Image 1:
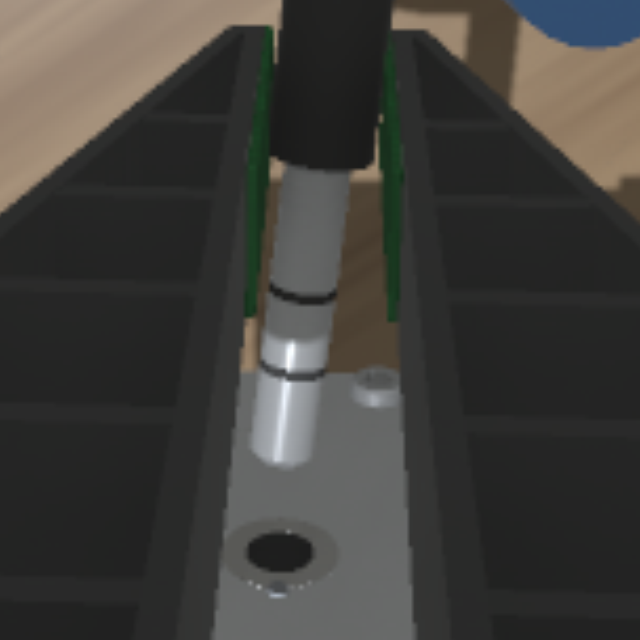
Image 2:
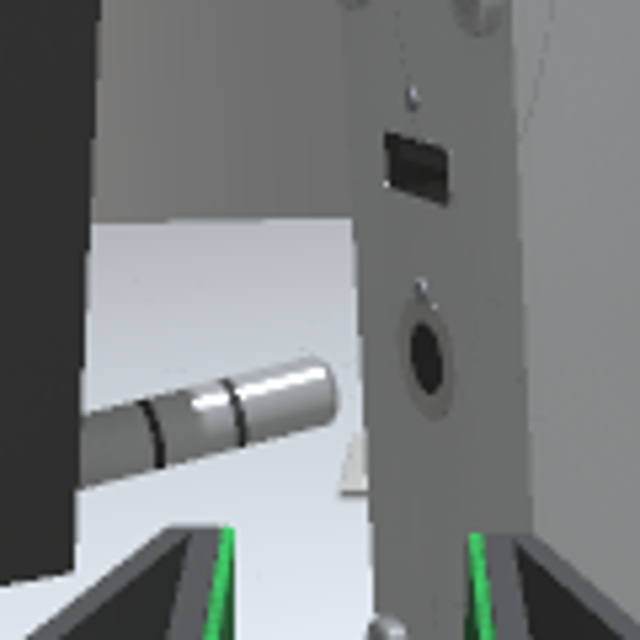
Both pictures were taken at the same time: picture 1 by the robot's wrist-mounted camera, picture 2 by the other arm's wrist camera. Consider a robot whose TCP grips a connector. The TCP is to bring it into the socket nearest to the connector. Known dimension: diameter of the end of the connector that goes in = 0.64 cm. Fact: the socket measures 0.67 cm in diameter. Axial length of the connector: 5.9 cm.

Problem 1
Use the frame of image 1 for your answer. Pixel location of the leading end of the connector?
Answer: (281, 457)
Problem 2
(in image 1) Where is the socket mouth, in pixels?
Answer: (280, 552)
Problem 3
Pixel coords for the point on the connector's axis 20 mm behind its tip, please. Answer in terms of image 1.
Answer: (306, 257)
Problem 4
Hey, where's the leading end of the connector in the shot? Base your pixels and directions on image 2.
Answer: (330, 387)
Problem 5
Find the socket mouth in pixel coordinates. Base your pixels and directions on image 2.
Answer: (426, 358)
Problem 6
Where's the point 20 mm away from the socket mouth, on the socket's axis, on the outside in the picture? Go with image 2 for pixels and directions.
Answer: (221, 393)
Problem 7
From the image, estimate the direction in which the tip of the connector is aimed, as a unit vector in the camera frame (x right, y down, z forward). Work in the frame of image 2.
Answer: [0.93, -0.24, 0.26]
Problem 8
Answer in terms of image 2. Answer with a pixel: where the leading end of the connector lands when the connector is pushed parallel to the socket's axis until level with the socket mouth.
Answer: (427, 370)
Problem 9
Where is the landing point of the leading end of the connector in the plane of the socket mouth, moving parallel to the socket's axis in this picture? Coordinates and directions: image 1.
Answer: (280, 545)
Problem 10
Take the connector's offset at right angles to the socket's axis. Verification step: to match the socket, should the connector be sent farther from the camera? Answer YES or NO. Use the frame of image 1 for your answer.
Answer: NO
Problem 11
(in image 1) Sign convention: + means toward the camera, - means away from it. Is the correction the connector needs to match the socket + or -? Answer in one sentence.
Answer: The correction is +.
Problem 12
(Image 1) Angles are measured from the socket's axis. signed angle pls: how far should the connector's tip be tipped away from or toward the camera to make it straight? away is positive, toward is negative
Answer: +6°
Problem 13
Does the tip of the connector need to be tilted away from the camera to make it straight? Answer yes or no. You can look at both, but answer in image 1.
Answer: yes
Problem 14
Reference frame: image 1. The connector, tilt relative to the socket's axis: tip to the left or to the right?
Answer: left
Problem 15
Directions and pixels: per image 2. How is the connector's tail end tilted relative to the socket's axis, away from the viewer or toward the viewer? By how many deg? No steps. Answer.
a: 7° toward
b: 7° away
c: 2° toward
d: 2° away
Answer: b
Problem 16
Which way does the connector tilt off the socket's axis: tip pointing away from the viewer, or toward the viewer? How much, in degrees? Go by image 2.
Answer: 7° toward
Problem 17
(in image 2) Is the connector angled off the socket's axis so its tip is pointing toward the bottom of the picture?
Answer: no
